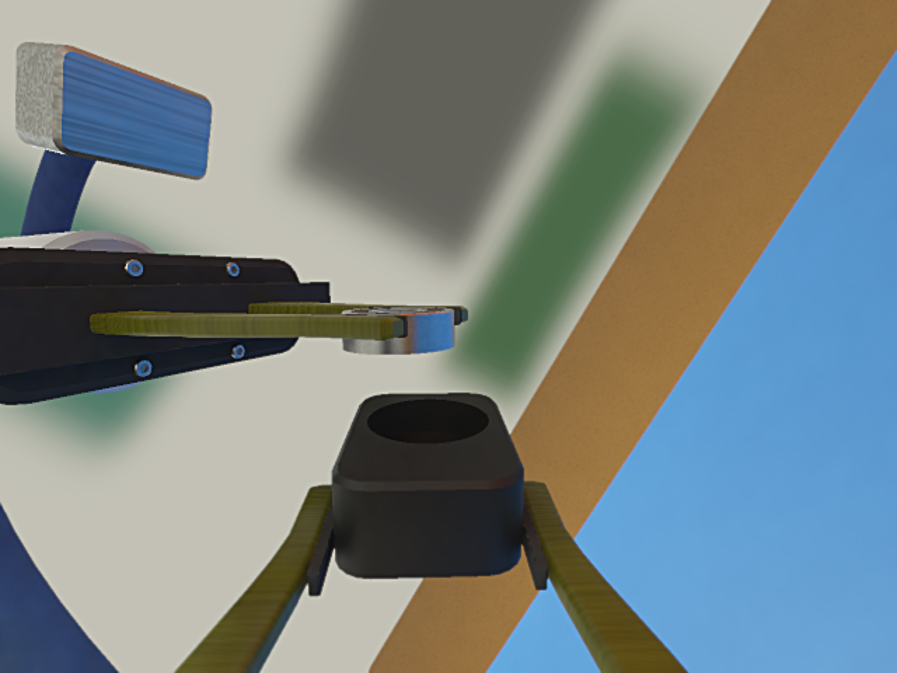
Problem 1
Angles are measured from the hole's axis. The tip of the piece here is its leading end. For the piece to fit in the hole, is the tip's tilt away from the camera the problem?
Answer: No

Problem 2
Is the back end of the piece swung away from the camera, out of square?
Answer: Yes

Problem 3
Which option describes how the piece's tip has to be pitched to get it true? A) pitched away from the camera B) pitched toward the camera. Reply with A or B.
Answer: A

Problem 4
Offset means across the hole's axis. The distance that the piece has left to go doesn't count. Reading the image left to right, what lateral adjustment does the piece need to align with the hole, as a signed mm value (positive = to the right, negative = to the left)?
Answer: +7.0 mm

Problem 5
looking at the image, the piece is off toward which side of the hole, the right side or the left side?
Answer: the left side

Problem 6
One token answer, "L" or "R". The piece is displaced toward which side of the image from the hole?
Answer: L

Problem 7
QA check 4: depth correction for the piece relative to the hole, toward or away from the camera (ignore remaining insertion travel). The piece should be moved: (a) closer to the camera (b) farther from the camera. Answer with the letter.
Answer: a

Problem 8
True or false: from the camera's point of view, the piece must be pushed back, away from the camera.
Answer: False

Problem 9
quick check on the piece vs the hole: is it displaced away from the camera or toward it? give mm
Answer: away from the camera, 10.5 mm
